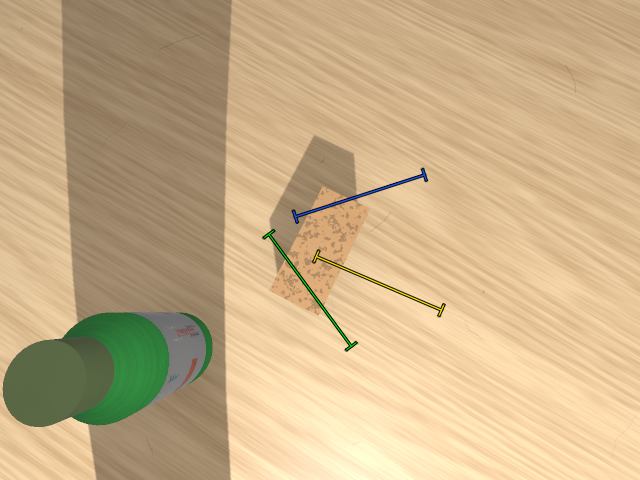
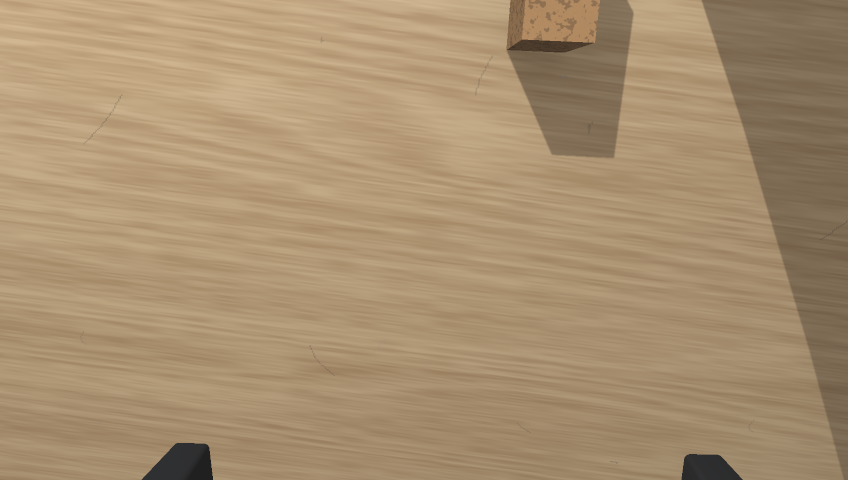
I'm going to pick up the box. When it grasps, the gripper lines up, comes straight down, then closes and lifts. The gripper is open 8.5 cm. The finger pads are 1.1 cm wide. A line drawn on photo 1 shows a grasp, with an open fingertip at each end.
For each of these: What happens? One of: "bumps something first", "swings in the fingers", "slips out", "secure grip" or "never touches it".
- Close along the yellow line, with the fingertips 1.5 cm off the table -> bumps something first
